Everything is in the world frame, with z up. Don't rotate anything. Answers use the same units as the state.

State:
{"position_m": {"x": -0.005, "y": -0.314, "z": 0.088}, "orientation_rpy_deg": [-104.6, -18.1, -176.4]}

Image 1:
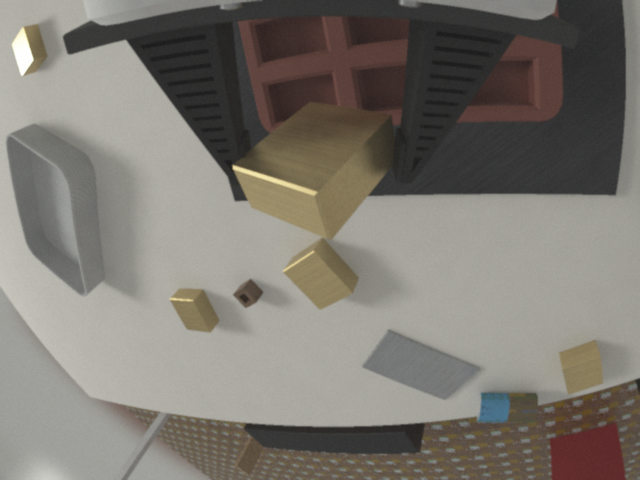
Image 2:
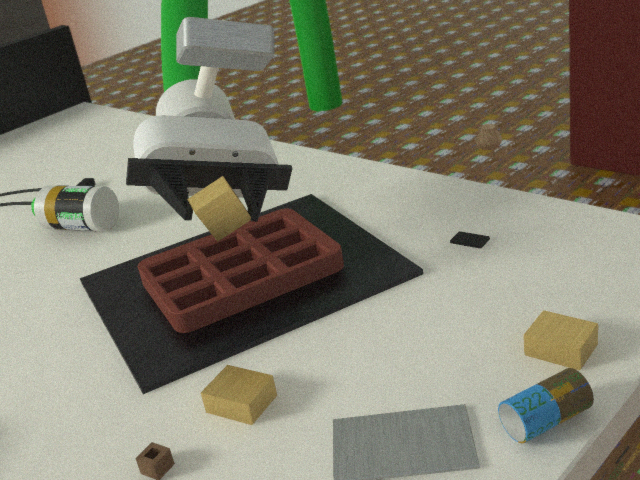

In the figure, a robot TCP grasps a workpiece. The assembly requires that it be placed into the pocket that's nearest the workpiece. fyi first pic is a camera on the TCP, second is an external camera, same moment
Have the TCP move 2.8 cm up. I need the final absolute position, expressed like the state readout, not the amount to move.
{"x": -0.005, "y": -0.314, "z": 0.116}
